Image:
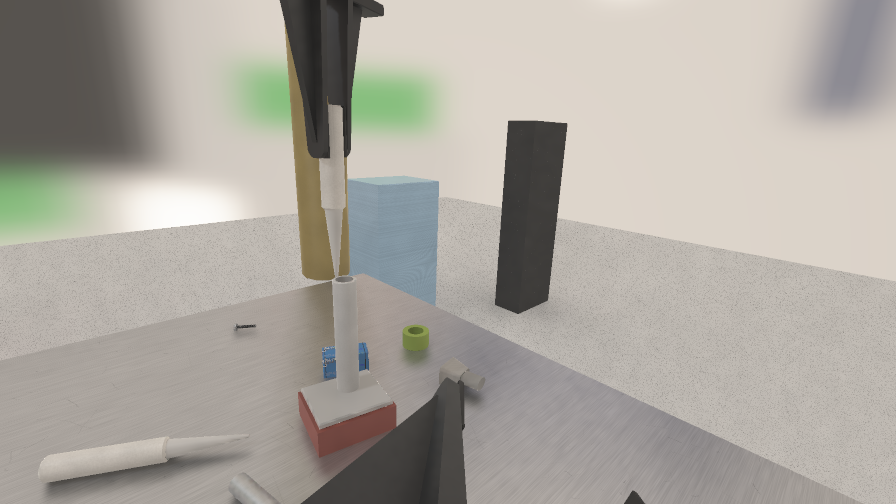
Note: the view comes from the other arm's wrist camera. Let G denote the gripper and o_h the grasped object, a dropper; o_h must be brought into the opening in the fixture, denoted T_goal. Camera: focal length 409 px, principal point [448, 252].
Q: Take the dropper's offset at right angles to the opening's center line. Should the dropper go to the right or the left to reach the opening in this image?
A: The right
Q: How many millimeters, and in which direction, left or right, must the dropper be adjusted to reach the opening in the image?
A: 4 mm, right
